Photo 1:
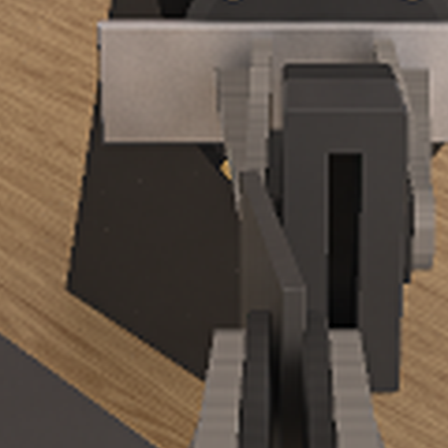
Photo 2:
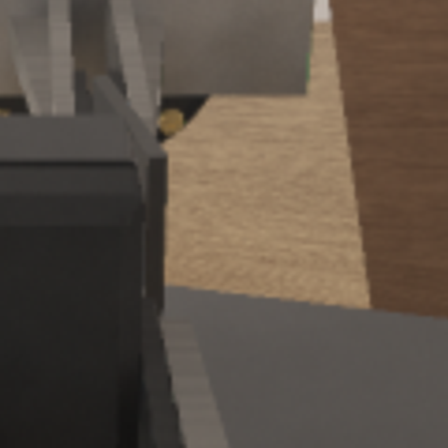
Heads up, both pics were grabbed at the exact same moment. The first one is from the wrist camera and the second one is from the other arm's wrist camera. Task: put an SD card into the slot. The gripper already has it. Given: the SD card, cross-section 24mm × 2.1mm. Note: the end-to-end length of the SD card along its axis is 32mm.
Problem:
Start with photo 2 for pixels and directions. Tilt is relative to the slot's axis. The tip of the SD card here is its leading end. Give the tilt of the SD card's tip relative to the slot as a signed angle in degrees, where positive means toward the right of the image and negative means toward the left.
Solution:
+9°
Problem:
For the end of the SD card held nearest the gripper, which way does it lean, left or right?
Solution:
left
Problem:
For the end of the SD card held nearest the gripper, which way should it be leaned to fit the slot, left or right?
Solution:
right
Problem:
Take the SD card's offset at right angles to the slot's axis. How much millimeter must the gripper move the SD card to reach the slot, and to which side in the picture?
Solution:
10.8 mm to the left
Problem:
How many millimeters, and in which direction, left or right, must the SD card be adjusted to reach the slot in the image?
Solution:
10.8 mm, left
